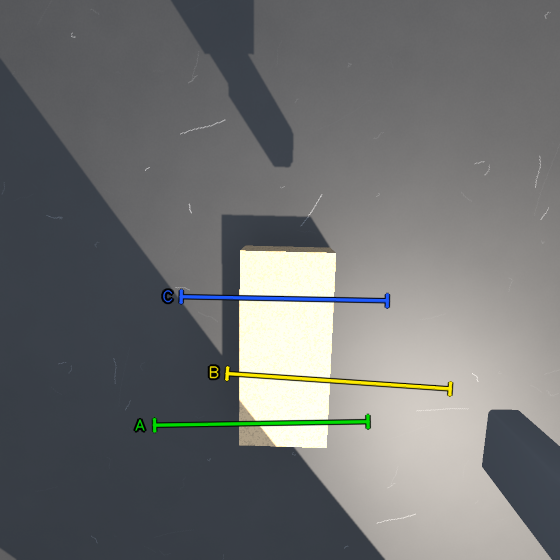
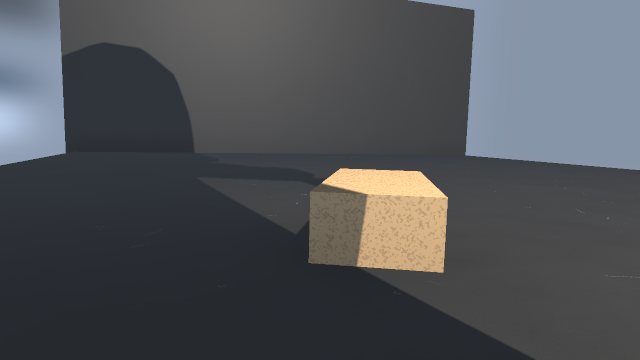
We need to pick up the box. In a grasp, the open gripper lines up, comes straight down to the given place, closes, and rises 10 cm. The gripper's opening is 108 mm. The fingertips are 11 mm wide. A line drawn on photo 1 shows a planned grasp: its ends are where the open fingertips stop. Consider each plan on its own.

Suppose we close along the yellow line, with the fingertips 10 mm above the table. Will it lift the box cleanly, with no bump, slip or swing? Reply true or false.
true

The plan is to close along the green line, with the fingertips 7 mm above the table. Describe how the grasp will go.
It's held firmly, and lifts cleanly.
